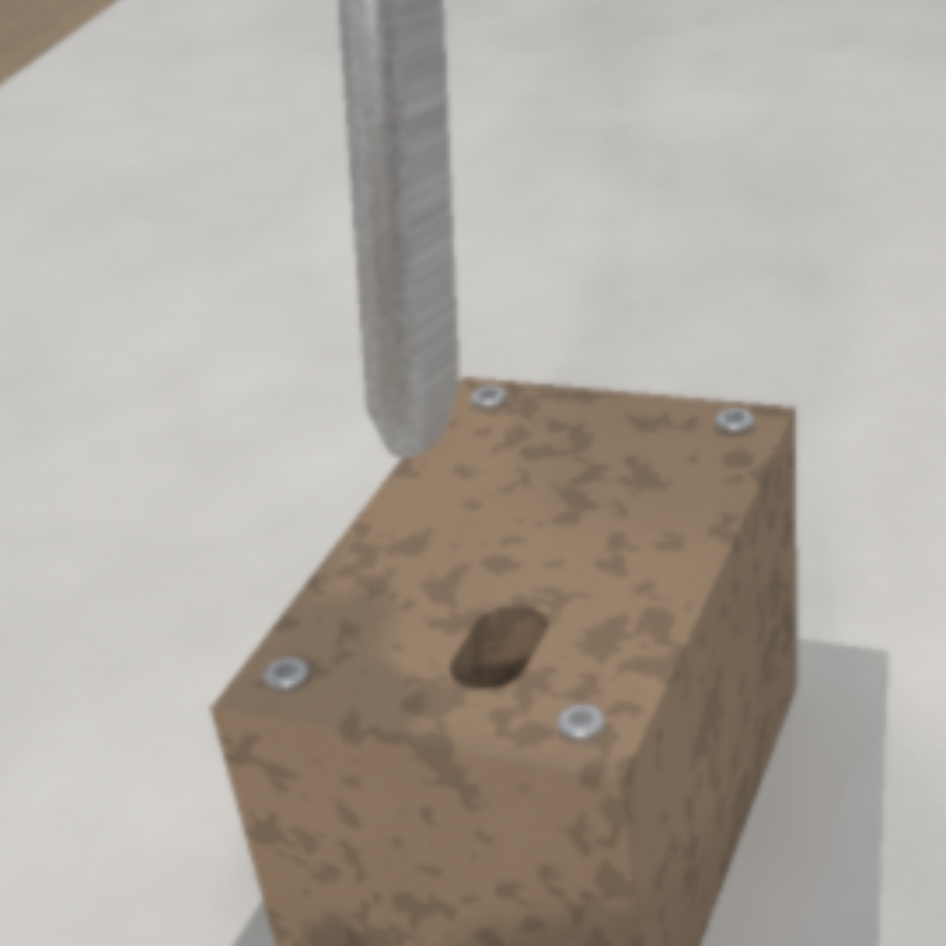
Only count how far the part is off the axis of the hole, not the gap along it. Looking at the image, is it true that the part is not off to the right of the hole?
Yes
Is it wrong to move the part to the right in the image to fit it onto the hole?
No
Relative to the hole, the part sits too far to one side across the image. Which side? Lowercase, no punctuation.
left
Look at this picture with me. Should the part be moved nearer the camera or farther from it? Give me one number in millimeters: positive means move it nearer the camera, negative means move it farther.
-12.1 mm
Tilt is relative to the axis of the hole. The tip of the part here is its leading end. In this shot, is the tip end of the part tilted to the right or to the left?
It's tilted to the left.
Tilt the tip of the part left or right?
Right
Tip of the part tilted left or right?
Left
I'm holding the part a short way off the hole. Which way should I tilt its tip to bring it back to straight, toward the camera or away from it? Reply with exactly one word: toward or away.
away
